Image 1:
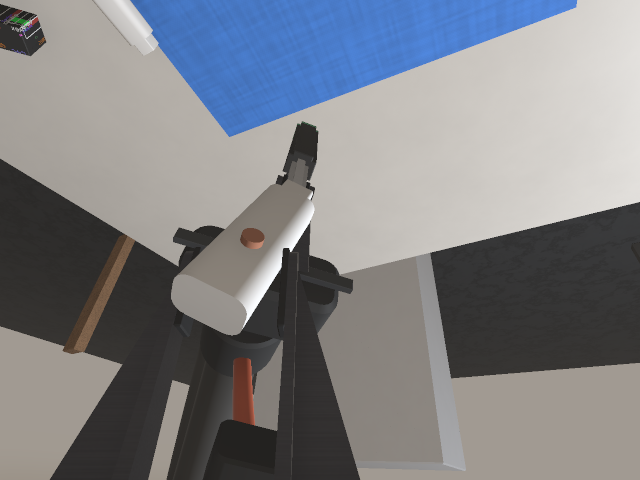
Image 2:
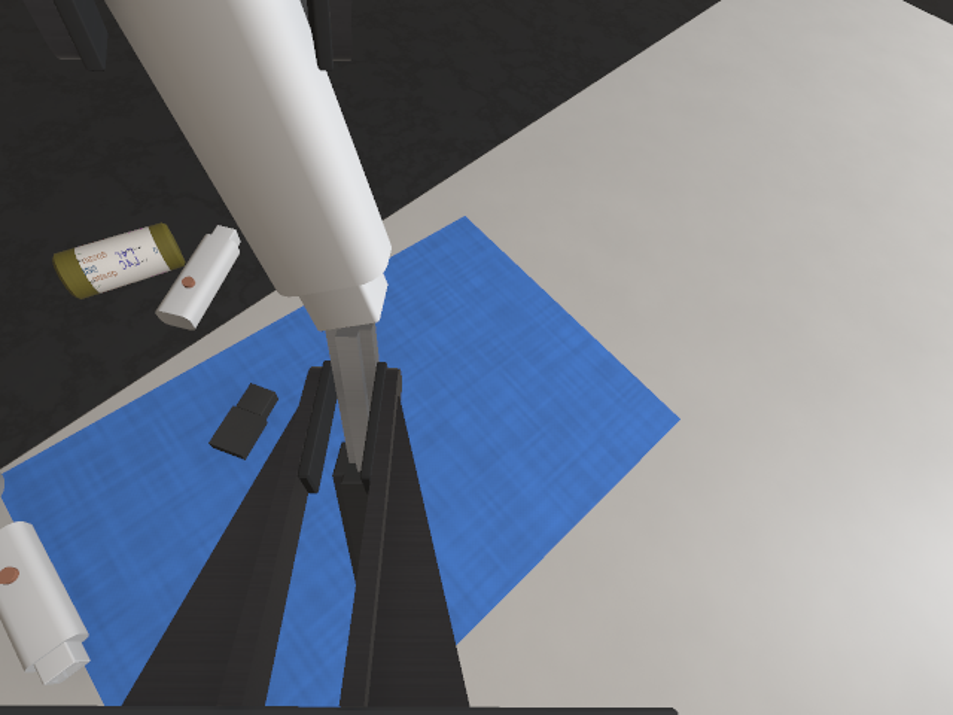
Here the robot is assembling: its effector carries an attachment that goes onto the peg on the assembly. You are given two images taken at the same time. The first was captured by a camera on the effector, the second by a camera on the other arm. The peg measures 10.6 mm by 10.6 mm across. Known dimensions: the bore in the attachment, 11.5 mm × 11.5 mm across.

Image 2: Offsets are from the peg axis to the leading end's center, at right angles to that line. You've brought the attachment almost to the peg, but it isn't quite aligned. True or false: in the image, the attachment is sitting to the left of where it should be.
False
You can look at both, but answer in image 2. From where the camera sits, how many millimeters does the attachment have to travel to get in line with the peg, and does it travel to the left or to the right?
1.4 mm, to the left
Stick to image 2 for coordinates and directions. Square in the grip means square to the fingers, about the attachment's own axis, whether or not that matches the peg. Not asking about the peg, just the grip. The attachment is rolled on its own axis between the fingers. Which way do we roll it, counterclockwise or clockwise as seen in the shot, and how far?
Counterclockwise, 20.4°
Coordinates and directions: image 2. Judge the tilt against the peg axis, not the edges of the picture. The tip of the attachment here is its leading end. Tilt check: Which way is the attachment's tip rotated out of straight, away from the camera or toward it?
The tip is rotated 2.9° away from the camera.
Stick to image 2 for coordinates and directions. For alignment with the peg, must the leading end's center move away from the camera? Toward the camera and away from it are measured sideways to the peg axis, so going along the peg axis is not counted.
no
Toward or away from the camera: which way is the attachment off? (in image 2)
Away from the camera
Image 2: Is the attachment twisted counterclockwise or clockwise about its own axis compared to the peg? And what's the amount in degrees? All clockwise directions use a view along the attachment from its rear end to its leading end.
1.6° clockwise
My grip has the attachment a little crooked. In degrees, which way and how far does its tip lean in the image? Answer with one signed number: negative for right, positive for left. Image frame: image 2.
-14.8°
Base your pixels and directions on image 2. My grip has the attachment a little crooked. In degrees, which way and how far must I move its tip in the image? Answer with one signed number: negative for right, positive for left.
14.8°
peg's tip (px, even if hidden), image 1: [293, 195]
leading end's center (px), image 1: [296, 197]
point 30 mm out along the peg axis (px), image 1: [288, 222]
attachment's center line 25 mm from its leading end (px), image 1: [277, 219]
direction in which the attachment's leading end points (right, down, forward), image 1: [0.26, -0.50, 0.82]
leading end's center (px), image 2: [354, 307]
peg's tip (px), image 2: [350, 323]
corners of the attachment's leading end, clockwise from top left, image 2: [331, 293], [388, 283], [379, 323], [317, 332]
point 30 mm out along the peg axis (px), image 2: [332, 197]
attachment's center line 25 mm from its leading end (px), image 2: [307, 209]
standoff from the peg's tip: 3.8 mm
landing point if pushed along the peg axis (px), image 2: [356, 321]
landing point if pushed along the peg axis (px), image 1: [296, 194]
